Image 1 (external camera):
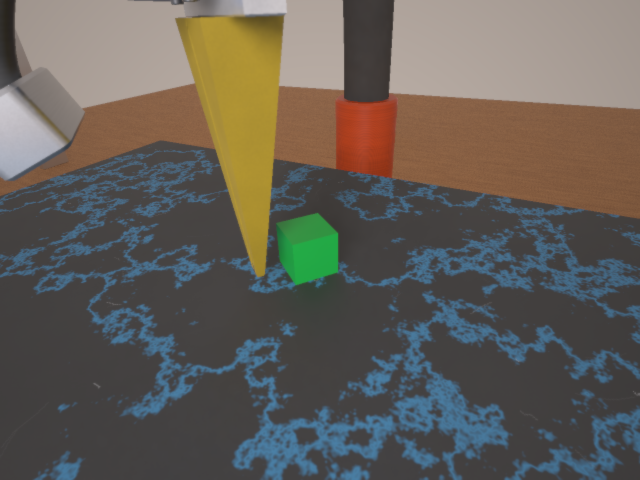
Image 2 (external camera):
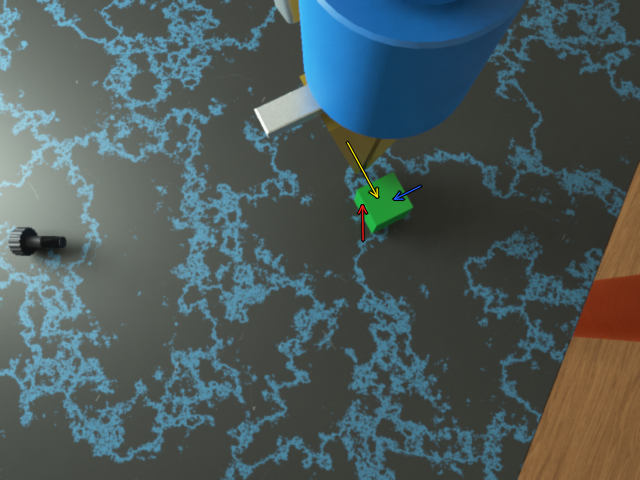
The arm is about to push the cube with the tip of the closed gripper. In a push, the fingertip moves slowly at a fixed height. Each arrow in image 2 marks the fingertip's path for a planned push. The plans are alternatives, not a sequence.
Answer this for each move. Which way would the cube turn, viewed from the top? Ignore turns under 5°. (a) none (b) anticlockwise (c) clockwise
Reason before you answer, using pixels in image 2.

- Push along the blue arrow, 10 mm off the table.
Center of mass: (382, 203)
Path: (420, 186) to (394, 199)
The line of the push goes through the center of mass.
That leaves almost no lever to turn it.
Answer: a

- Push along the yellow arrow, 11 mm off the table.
Center of mass: (382, 203)
Path: (347, 142) to (377, 197)
The line of the push goes through the center of mass.
That leaves almost no lever to turn it.
Answer: a
